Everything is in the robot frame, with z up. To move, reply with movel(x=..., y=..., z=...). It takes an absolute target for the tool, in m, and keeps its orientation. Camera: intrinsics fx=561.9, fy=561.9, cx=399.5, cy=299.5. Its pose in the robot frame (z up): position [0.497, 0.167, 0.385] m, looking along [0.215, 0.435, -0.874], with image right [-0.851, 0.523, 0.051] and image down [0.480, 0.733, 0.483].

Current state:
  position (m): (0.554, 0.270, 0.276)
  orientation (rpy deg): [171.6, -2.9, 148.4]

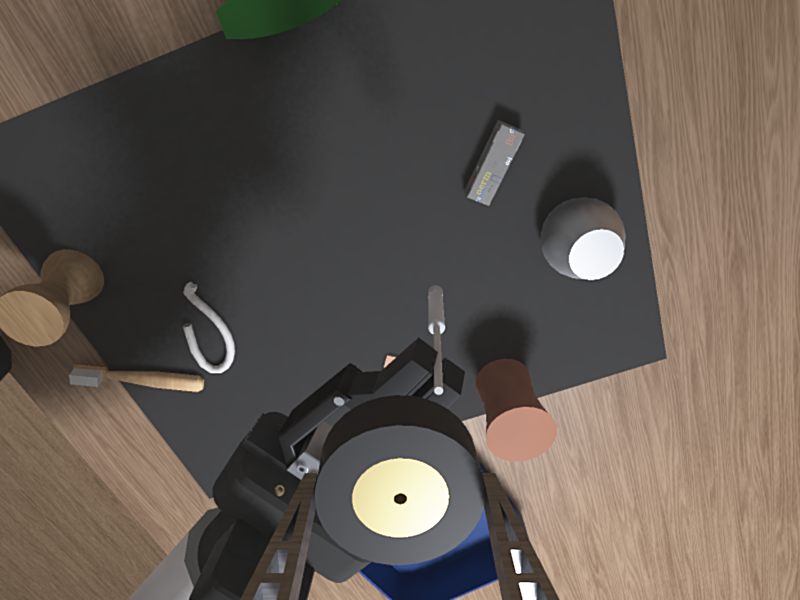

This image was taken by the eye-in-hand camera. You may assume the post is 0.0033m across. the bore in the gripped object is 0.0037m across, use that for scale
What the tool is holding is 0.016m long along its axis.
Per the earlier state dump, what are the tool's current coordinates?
(0.554, 0.270, 0.276)
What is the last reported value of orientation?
[171.6, -2.9, 148.4]
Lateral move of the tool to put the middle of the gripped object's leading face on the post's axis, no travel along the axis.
movel(x=0.548, y=0.283, z=0.278)
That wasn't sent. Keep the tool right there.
movel(x=0.554, y=0.270, z=0.276)
